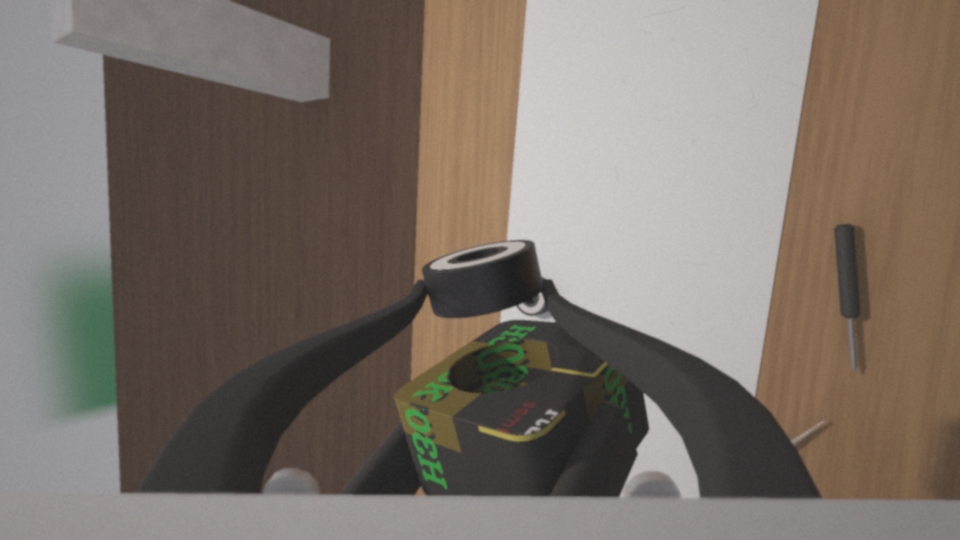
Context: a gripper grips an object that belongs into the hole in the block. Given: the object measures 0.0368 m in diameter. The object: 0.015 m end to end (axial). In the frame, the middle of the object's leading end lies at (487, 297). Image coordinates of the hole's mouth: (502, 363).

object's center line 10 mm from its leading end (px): (480, 268)
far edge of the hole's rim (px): (497, 342)
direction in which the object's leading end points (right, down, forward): [0.23, 0.95, 0.20]
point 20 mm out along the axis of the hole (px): (489, 307)
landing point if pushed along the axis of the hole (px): (503, 362)
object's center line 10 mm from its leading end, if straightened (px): (480, 268)
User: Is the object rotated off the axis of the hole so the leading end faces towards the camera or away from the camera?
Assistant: towards
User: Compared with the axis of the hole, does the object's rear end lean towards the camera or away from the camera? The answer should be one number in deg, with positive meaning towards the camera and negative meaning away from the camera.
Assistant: -2.2
